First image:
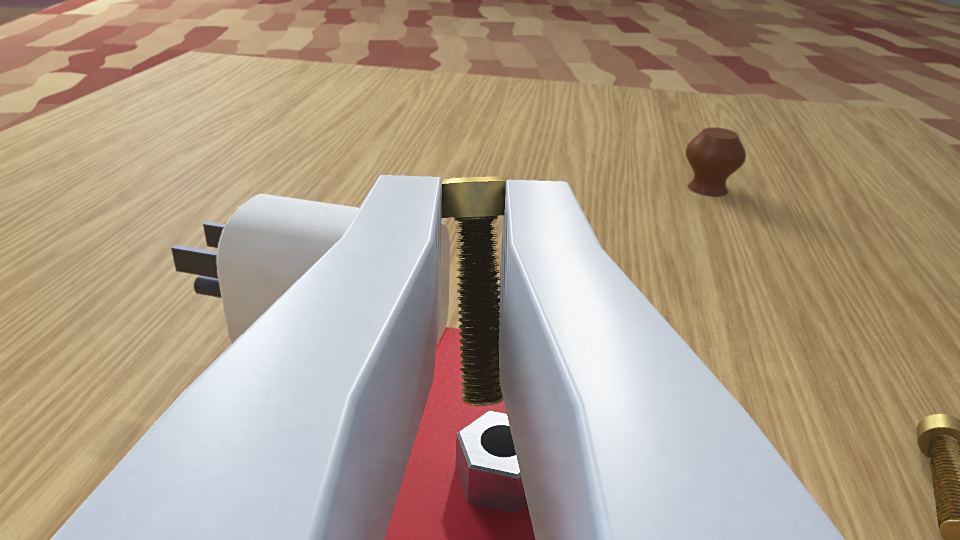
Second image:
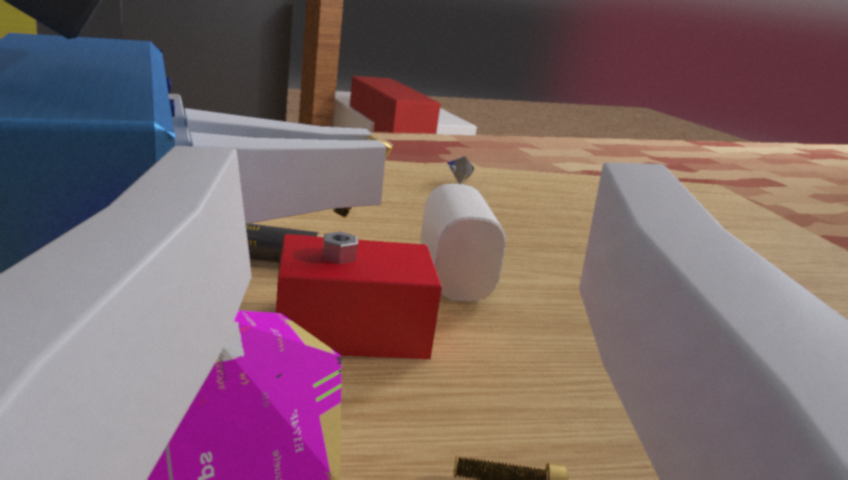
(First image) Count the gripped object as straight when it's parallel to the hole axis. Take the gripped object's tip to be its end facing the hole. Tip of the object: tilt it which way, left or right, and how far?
6° to the left
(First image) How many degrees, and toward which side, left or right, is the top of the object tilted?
6 degrees, left
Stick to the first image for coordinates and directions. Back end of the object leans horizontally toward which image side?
Left
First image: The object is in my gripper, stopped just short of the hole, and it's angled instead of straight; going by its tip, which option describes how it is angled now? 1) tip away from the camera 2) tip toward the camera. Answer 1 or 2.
2
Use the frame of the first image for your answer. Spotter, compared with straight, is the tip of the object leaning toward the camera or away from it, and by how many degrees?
Toward the camera, 26°
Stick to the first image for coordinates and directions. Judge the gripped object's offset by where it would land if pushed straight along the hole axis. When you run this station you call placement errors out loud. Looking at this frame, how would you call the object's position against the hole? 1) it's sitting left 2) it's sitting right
1
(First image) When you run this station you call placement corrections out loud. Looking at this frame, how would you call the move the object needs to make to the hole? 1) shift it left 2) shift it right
2
